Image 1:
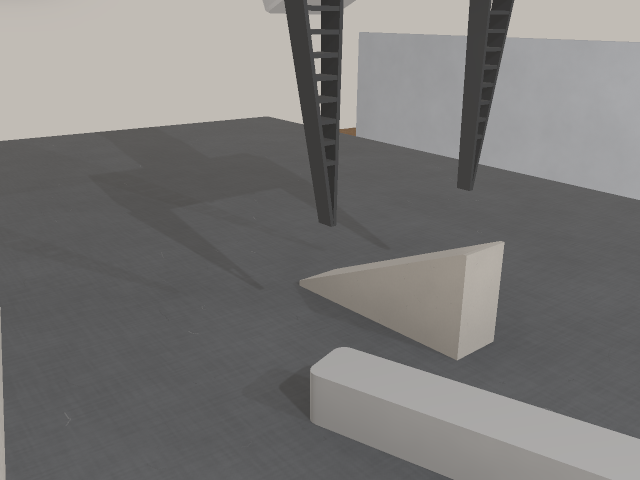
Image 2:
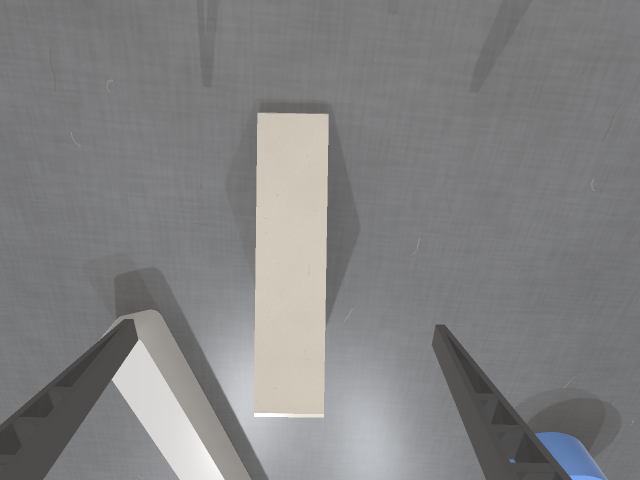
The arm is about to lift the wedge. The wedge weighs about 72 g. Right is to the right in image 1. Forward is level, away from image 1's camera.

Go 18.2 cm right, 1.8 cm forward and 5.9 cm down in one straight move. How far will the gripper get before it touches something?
About 5.1 cm
